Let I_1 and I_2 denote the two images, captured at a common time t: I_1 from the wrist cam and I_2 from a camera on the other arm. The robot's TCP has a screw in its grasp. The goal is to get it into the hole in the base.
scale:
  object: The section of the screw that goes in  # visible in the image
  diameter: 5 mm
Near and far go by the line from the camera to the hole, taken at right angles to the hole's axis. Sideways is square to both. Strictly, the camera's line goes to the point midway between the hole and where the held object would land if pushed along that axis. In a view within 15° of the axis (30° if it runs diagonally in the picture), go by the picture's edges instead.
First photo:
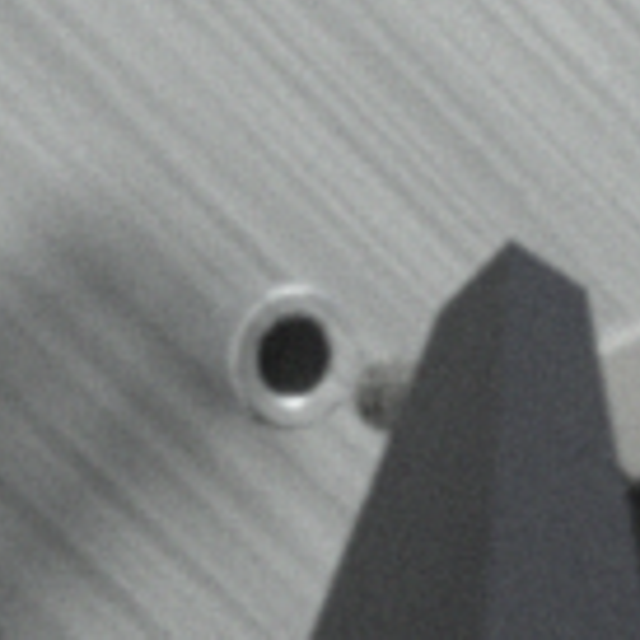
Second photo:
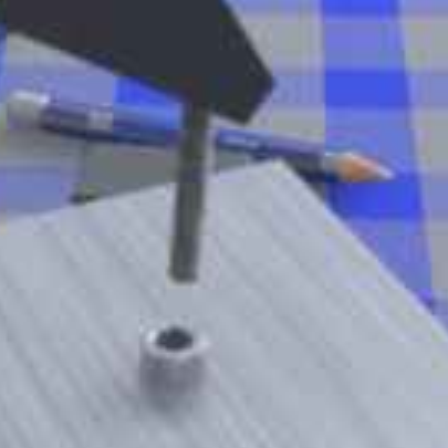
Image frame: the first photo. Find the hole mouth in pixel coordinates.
(296, 358)
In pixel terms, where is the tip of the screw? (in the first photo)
(383, 394)
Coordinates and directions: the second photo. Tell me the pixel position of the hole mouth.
(173, 338)
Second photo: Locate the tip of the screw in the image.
(184, 276)
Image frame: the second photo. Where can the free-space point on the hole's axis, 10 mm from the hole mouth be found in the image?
(173, 282)
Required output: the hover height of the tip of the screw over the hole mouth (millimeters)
12.6 mm
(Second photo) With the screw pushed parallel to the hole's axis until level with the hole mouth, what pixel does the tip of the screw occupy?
(183, 347)
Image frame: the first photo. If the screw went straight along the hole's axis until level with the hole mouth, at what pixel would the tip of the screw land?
(325, 376)
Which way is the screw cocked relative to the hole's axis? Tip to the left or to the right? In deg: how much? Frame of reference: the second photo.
left, 4°
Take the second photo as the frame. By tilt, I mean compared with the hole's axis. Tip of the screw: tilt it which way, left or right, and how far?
4° to the right
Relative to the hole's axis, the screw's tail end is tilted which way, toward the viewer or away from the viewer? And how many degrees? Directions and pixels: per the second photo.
away, 3°
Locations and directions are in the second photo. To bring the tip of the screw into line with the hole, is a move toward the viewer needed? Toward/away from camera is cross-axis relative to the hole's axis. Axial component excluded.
no
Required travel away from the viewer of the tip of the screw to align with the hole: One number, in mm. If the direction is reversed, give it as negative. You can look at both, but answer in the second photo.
2.3
